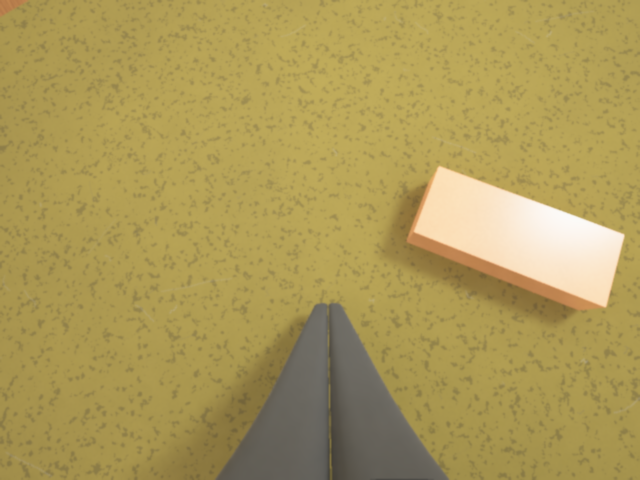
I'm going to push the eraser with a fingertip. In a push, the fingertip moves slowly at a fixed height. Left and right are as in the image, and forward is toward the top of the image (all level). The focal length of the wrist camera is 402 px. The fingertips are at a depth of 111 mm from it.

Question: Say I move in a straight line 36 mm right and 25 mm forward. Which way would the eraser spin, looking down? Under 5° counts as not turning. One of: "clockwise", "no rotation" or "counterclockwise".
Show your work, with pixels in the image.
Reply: The push goes from [328, 309] to [452, 222].
In the image, it goes mostly right.
The center of mass is at [509, 238].
The push's line passes above the center of mass.
Pushing right, above the center of mass, turns it clockwise.
Answer: clockwise

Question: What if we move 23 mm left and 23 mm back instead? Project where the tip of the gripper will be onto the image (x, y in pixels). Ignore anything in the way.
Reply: [240, 399]
